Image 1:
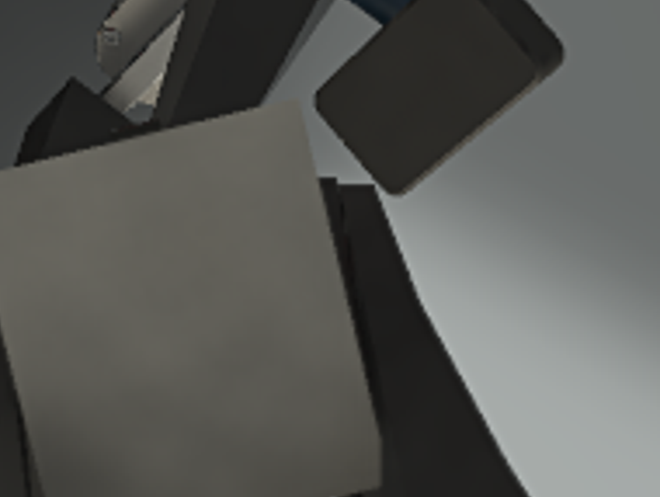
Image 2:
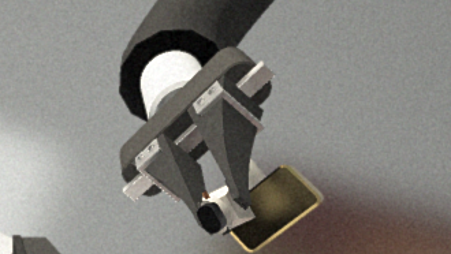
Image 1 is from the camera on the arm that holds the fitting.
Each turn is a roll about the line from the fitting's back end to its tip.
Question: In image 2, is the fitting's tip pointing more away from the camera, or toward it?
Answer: toward
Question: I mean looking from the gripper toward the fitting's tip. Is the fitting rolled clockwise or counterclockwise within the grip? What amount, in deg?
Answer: counterclockwise, 13 degrees
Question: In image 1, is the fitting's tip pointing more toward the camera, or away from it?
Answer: away
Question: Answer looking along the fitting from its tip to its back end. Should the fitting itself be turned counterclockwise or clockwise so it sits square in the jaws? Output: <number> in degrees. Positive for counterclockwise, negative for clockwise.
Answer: 13
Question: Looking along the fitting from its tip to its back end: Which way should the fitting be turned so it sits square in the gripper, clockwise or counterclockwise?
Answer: counterclockwise
